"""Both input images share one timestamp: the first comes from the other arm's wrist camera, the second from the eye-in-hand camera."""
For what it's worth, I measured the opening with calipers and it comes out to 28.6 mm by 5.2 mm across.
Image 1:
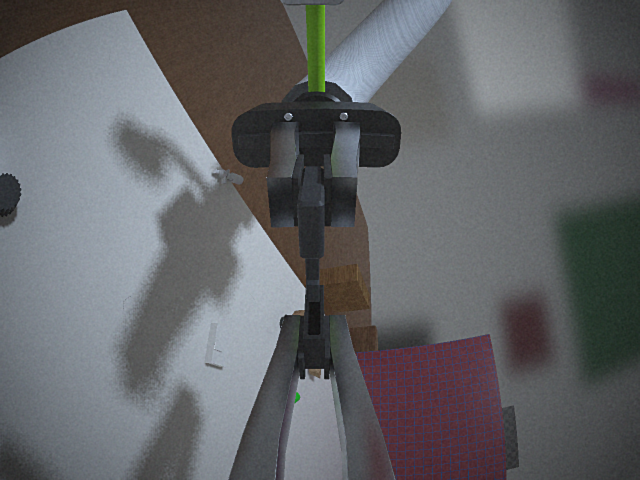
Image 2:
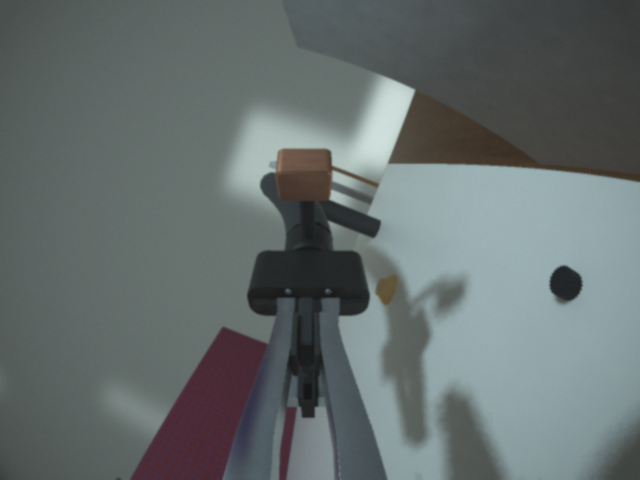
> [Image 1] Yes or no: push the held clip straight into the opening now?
Yes. It's lined up and straight, so slide it straight in.
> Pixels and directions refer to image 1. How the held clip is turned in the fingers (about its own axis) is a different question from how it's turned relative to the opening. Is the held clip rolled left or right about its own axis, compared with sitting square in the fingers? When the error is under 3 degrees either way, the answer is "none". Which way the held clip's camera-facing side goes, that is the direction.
none
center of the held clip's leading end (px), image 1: (313, 279)
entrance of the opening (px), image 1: (314, 309)
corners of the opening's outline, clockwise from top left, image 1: (309, 286), (320, 286), (320, 334), (307, 334)
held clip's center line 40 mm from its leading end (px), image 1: (312, 183)
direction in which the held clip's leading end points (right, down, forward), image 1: [0.00, 0.83, 0.55]
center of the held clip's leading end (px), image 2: (307, 365)
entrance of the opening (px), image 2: (307, 380)
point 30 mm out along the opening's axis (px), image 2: (307, 353)
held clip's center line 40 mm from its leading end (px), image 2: (306, 319)
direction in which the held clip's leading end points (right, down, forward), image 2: [-0.02, 0.86, 0.50]
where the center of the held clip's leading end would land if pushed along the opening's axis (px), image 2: (307, 380)
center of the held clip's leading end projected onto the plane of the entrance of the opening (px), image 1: (314, 309)
